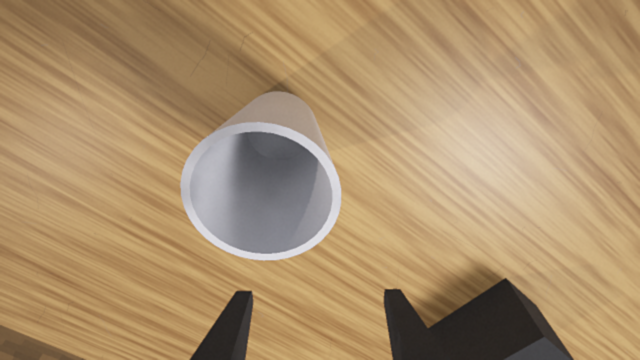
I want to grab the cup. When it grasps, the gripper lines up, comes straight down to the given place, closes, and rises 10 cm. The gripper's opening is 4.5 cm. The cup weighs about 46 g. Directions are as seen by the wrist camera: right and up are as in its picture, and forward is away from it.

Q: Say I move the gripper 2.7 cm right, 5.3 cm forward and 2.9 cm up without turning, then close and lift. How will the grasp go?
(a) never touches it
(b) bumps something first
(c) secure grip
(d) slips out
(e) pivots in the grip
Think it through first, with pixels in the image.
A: Open fingertips: (328, 201) and (419, 200)
Their height above the table: 5.4 cm
Way in: a finger hits the cup at (322, 238).
Answer: b

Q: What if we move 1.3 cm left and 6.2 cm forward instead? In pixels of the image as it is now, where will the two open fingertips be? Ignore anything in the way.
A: (250, 257) and (337, 256)

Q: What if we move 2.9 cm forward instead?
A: (265, 273) and (371, 272)
